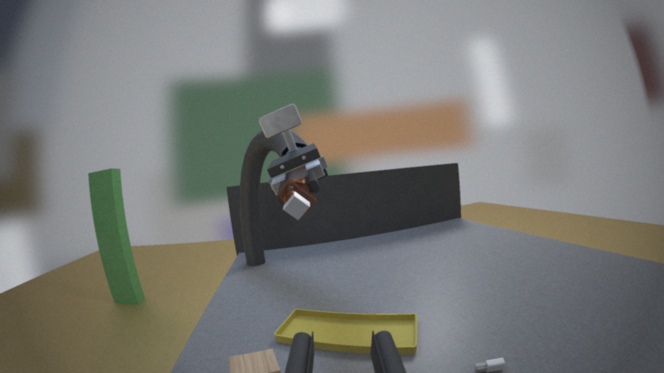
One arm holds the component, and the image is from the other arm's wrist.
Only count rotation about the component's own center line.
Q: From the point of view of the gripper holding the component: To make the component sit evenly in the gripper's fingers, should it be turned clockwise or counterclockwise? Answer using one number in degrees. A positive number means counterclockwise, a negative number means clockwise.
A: 29
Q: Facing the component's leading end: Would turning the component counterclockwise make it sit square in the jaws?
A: no
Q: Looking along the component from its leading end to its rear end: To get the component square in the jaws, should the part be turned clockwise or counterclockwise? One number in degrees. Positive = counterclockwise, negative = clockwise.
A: -29
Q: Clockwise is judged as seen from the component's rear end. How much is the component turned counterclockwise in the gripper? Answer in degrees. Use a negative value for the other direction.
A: -29
